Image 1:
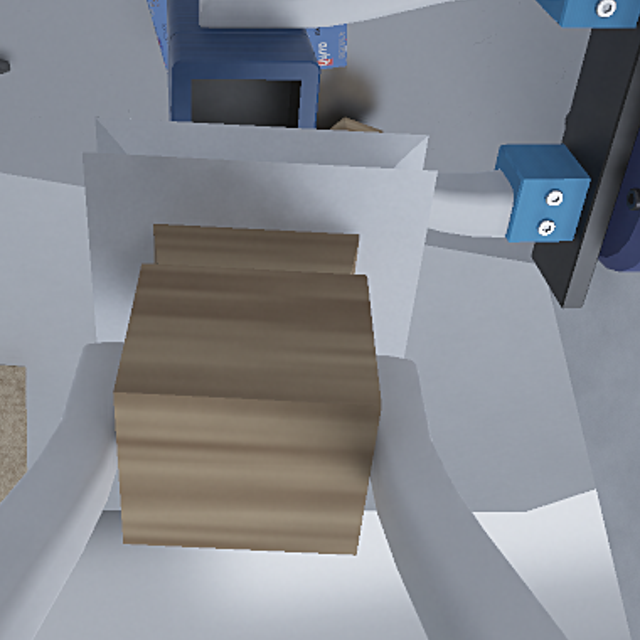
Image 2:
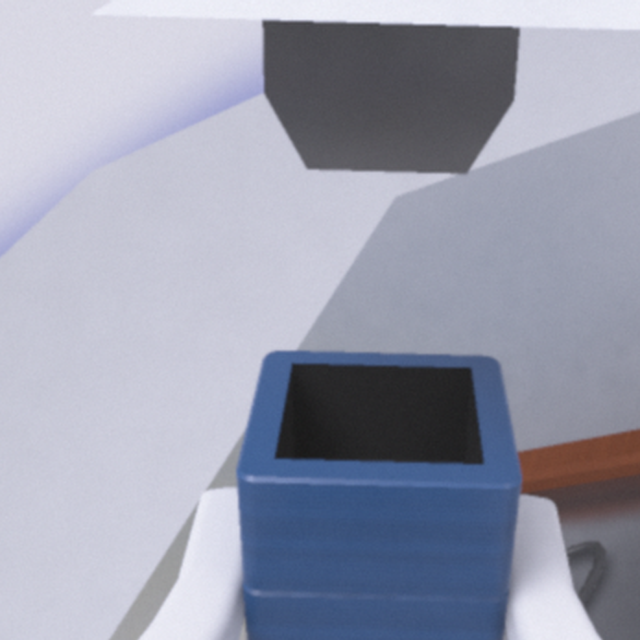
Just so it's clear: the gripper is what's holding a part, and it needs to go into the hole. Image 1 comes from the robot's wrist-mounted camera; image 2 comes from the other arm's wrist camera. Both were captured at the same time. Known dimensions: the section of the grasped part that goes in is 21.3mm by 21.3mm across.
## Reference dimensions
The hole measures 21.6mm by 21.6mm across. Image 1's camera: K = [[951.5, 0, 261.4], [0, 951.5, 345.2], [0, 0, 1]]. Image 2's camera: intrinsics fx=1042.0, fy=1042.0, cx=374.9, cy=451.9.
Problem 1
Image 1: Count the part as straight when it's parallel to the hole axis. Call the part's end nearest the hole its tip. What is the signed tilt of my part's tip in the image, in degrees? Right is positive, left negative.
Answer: 7.0°
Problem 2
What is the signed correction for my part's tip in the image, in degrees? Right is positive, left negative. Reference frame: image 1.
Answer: -7.0°
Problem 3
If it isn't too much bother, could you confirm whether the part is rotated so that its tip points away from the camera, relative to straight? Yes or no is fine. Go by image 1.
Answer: Yes
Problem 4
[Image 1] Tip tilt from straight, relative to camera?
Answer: 1.7° away from the camera.
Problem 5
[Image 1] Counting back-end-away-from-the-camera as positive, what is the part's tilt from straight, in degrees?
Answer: -1.7 degrees
